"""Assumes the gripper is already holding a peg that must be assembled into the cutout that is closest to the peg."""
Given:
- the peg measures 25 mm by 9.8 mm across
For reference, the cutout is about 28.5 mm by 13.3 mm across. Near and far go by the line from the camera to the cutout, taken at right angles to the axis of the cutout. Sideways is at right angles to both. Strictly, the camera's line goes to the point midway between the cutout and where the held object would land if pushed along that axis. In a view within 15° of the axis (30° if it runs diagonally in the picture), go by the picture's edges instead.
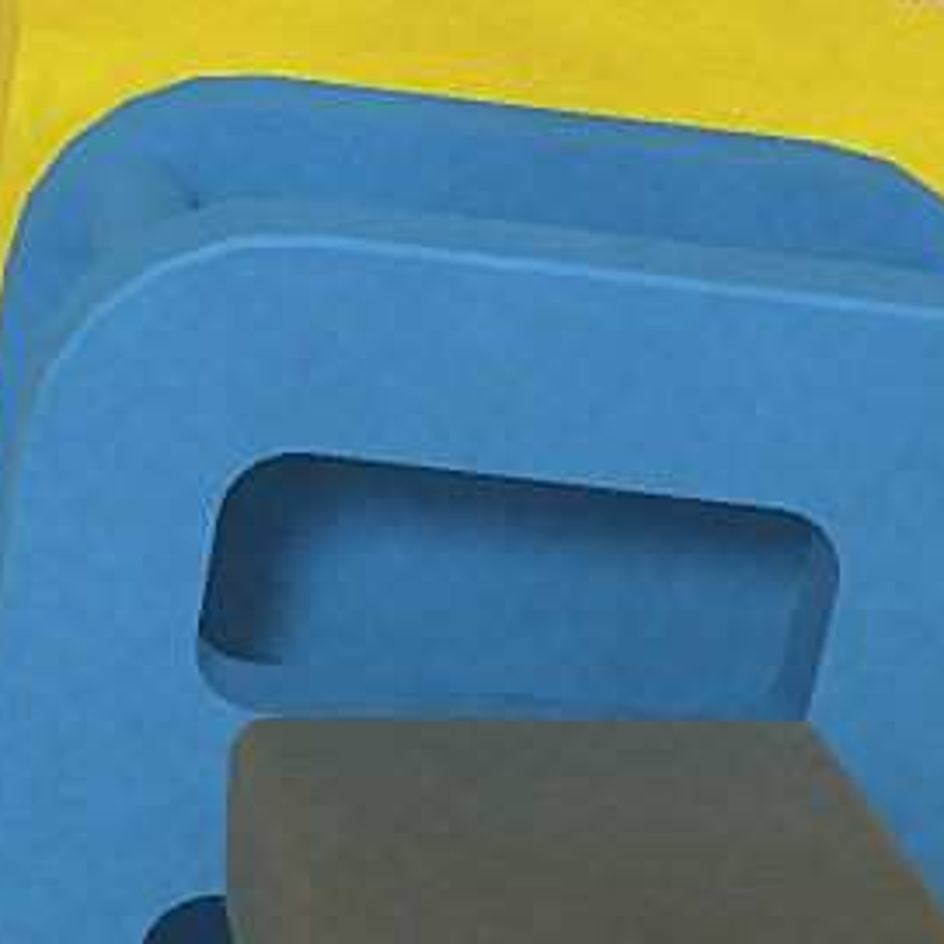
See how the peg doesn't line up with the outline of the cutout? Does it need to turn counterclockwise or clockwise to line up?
clockwise
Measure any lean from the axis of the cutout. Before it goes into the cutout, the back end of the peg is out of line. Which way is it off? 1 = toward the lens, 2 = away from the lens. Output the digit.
1
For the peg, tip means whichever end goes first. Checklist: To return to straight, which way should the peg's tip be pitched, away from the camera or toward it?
The tip should be pitched 7° toward the camera.
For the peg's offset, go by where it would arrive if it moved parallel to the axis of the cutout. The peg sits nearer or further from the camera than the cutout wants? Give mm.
Further, 1.1 mm.
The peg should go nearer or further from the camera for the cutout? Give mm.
Nearer, 1.1 mm.
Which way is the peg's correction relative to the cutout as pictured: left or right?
Right
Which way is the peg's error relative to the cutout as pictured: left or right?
Left
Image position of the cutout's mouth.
(515, 612)
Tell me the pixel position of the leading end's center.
(525, 829)
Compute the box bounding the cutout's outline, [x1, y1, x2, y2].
[184, 443, 855, 775]
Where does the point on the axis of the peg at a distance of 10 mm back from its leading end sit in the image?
(573, 929)
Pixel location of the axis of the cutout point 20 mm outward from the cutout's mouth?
(597, 840)
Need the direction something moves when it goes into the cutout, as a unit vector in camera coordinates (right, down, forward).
[0.02, -0.33, 0.94]
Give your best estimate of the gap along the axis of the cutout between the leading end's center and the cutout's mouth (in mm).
16.0 mm
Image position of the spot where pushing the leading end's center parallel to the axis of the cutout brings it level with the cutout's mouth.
(466, 649)
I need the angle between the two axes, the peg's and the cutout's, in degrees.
8°
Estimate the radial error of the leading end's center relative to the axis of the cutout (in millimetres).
2.8 mm
